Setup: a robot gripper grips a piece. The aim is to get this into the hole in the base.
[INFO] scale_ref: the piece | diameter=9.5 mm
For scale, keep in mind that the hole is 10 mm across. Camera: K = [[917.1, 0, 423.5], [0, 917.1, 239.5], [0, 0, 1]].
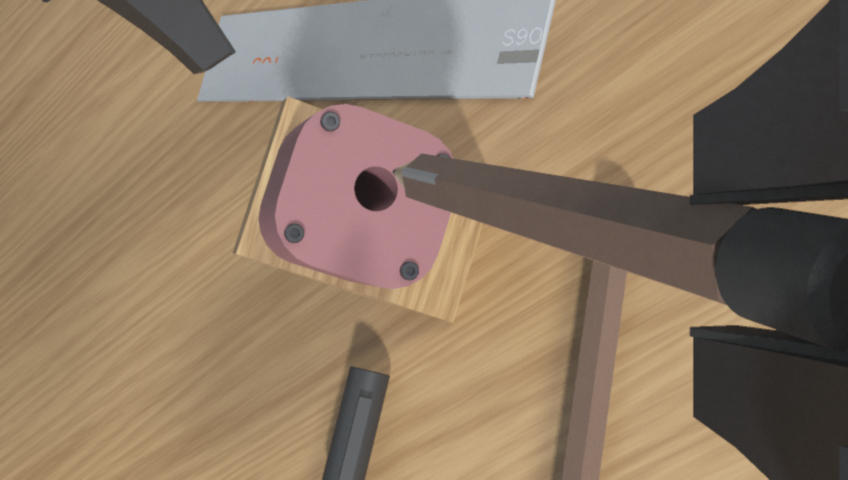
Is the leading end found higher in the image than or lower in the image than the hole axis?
higher

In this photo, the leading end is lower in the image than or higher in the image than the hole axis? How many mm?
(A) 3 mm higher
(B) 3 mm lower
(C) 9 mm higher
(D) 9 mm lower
A

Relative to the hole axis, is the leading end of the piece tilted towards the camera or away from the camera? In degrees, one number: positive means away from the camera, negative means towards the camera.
+2

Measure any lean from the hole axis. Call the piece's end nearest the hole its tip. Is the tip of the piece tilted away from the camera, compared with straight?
Yes

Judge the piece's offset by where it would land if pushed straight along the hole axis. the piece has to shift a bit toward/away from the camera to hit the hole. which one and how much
away, 1 mm

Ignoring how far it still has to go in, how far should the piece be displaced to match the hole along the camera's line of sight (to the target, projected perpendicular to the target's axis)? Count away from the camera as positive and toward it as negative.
+1 mm

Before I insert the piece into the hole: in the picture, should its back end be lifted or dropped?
Lifted

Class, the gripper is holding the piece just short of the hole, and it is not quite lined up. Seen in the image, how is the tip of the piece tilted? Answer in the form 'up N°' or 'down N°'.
up 8°
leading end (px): (394, 171)
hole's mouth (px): (376, 188)
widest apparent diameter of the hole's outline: 45 px
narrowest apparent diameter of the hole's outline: 43 px
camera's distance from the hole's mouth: 20.2 cm
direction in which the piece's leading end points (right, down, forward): [-0.30, -0.14, 0.95]
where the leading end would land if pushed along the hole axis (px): (370, 177)
